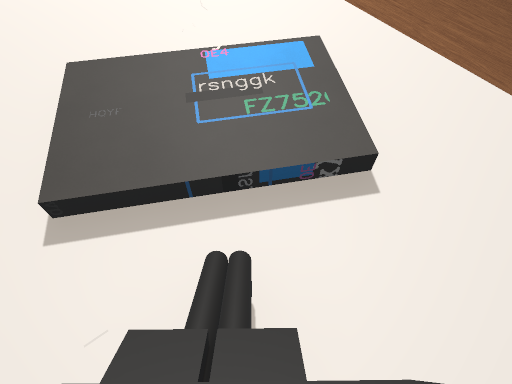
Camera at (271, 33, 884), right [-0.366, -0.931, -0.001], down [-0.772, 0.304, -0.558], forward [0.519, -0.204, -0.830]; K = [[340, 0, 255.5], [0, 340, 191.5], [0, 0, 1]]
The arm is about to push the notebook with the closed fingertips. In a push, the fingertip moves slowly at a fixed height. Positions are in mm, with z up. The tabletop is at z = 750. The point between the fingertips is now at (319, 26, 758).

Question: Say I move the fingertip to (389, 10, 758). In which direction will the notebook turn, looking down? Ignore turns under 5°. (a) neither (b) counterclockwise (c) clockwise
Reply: a

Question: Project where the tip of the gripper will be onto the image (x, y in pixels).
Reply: (212, 136)

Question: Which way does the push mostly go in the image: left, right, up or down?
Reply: up

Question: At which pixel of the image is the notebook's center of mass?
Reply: (207, 112)

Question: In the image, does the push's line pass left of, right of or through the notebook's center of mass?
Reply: Through it

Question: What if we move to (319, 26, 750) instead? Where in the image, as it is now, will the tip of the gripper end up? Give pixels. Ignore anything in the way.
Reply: (230, 279)

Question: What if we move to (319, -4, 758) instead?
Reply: (298, 246)
